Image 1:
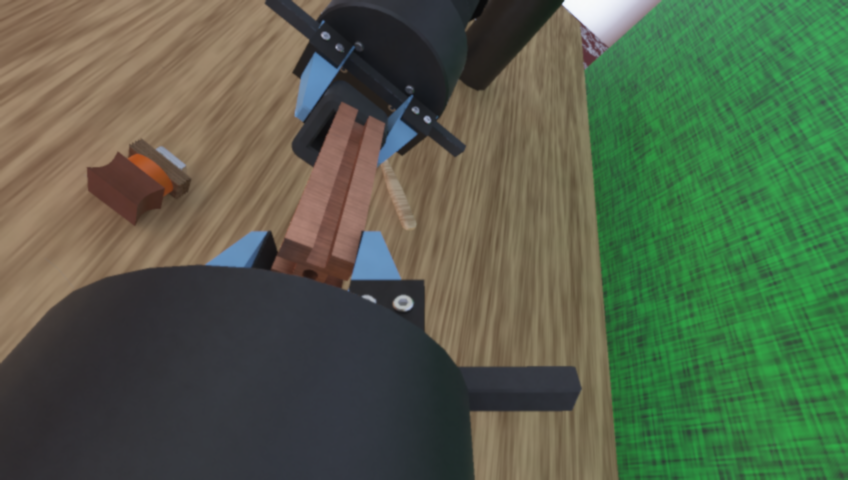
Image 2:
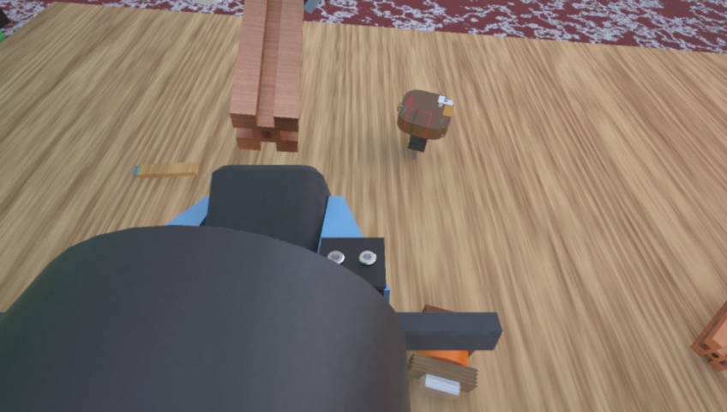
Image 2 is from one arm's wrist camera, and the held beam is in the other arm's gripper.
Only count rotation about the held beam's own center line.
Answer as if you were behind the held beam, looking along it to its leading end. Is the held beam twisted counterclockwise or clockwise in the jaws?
clockwise

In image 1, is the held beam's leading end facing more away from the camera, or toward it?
away

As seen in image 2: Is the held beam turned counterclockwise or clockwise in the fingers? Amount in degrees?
counterclockwise, 28.9 degrees

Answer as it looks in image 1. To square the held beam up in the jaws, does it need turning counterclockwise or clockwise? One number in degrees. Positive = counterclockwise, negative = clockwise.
28.9

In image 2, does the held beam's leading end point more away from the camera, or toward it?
toward

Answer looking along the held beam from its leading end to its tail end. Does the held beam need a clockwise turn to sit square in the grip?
yes
